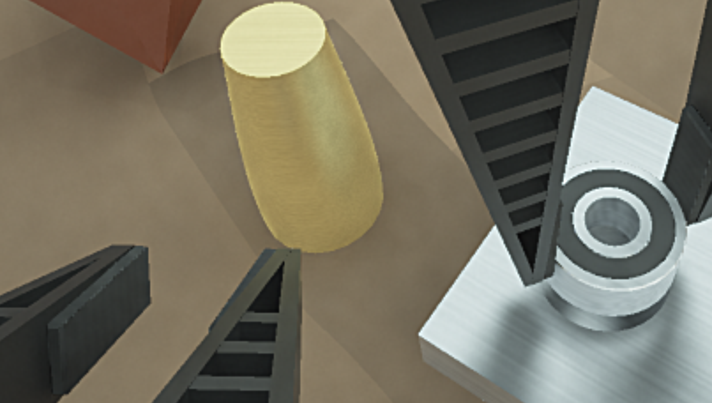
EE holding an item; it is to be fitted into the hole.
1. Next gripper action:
It's lined up and straight, so slide it straight in.
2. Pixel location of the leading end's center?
(606, 248)
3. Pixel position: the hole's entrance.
(602, 264)
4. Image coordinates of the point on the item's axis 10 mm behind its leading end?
(611, 225)
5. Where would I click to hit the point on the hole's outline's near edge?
(588, 328)
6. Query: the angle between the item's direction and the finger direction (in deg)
0
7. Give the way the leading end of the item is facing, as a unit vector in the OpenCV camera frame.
[0.02, 0.67, 0.74]
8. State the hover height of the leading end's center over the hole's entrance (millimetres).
7.3
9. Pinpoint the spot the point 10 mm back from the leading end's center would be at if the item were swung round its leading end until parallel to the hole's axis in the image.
(611, 225)
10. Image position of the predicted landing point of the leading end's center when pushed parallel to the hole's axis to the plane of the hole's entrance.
(602, 264)
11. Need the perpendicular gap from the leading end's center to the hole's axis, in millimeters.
0.0
